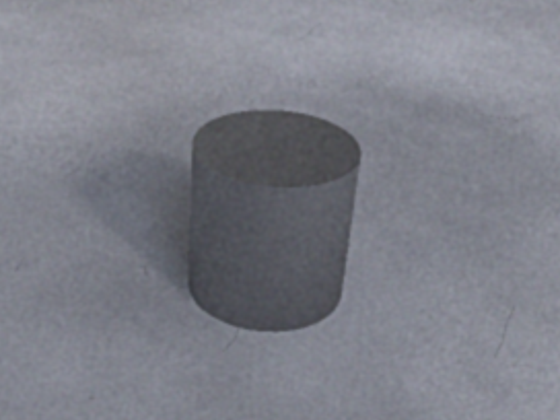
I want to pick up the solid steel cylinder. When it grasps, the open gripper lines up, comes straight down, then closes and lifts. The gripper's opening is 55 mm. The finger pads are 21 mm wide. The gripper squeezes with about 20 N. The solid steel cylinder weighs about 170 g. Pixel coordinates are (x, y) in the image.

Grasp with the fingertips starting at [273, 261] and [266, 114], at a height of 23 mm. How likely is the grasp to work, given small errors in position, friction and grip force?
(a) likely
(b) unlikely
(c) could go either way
a
